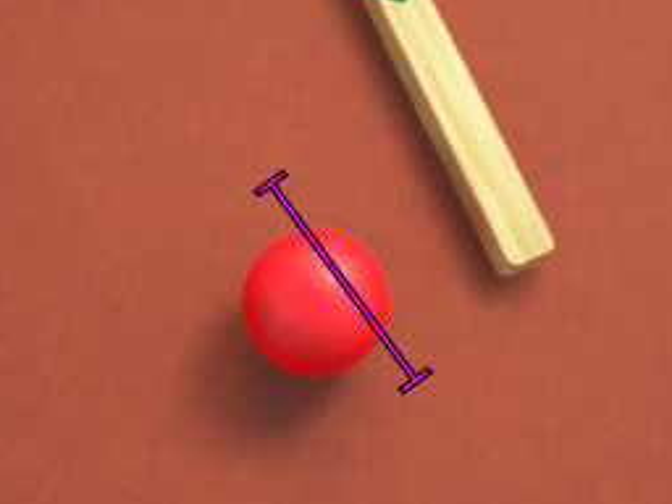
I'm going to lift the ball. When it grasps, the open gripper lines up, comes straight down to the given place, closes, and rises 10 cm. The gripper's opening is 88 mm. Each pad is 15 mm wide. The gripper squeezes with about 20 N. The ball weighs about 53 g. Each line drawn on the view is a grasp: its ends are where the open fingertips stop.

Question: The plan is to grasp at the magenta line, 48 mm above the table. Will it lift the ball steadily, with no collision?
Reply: No.
